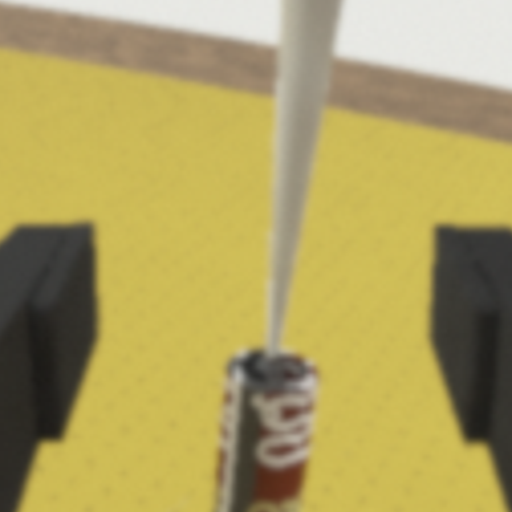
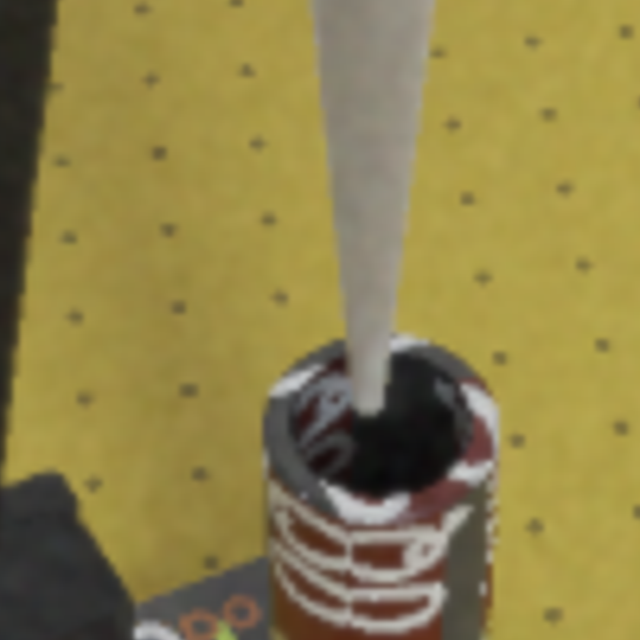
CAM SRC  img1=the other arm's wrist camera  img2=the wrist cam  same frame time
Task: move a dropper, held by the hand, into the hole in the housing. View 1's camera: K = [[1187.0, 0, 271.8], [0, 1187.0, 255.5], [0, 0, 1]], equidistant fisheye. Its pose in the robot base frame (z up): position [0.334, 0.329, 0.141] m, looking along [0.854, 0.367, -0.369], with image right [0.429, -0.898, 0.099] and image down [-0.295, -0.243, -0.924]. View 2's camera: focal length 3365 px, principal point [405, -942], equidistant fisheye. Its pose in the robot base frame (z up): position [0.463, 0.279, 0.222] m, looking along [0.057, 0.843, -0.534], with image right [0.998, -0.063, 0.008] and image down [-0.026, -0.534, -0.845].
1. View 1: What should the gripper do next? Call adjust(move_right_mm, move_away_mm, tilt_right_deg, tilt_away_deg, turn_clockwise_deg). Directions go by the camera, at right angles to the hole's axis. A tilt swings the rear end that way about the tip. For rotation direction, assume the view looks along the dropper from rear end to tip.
adjust(0.3, 0.7, 0, 0, 0)
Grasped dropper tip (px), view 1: [272, 355]
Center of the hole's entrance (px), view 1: [273, 367]
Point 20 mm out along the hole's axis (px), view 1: [288, 233]
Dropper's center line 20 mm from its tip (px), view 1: [287, 219]
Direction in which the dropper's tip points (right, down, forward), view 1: [-0.10, 0.93, 0.36]
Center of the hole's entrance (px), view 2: [381, 422]
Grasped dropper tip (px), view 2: [367, 401]
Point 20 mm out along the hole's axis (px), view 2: [382, 202]
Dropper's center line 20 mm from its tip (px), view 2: [370, 176]
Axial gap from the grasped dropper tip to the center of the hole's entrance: 2.1 mm
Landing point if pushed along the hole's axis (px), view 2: [367, 423]
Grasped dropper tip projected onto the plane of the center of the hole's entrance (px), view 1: [270, 369]
